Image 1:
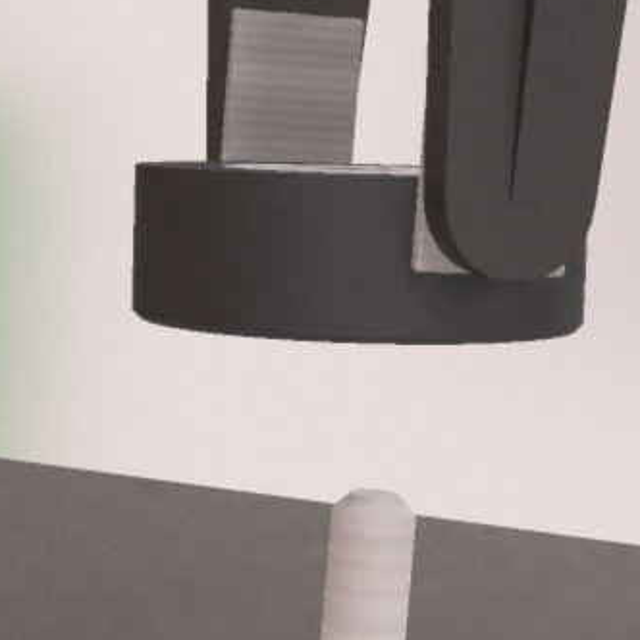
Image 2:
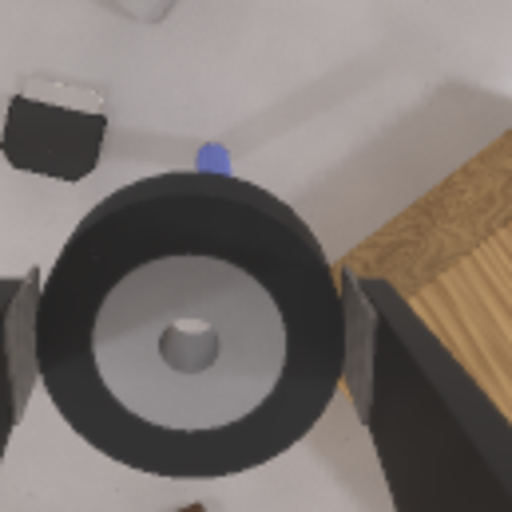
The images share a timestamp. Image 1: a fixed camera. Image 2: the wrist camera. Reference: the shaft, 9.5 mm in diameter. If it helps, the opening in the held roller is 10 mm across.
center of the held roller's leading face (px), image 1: [355, 321]
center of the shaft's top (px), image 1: [375, 493]
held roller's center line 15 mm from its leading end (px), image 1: [360, 190]
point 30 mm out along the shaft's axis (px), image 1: [398, 230]
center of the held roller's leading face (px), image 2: [192, 307]
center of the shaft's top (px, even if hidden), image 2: [227, 273]
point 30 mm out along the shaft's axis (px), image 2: [234, 324]
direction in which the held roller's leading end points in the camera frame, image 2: [0.04, -0.35, 0.94]
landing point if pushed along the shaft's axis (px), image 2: [192, 277]
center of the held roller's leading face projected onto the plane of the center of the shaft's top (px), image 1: [342, 481]

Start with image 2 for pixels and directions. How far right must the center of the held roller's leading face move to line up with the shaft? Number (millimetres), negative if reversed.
7.0

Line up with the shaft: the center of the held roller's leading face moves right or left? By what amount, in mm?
right, 7.0 mm

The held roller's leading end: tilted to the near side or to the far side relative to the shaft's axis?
near side

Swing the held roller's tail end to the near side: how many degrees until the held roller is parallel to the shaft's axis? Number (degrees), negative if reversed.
2

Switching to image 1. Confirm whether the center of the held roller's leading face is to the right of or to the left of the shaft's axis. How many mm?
left, 3.9 mm

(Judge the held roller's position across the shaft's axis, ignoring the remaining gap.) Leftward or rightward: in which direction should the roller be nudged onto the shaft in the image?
Rightward
